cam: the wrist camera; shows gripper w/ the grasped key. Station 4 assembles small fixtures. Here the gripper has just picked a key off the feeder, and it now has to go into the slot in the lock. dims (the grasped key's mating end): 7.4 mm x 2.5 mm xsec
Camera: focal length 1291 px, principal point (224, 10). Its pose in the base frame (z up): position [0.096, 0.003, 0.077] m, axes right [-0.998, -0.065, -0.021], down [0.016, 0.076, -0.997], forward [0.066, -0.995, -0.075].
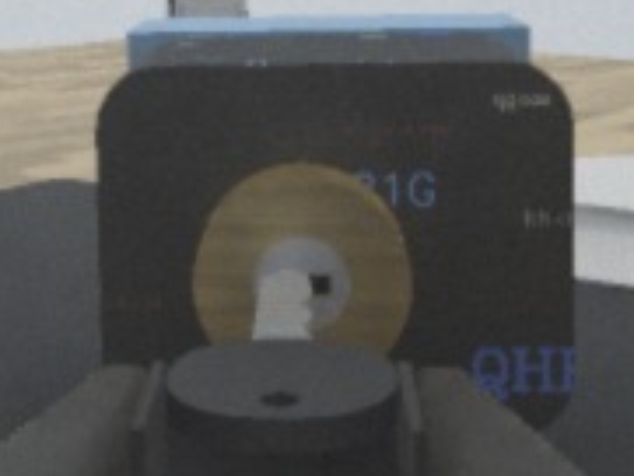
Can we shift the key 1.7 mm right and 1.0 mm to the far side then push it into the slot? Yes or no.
Yes. It's already straight, so go ahead.
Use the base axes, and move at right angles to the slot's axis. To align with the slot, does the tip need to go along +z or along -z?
-z
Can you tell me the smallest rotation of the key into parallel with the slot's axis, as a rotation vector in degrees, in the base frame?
[0, 0, 0]
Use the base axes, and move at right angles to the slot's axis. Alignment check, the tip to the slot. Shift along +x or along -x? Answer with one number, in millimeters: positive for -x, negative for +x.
+1.7
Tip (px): (289, 279)
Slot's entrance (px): (301, 284)
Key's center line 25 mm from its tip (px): (285, 336)
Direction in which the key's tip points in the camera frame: [0.07, -0.07, 1.00]
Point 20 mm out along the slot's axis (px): (301, 331)
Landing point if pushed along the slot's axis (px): (289, 277)
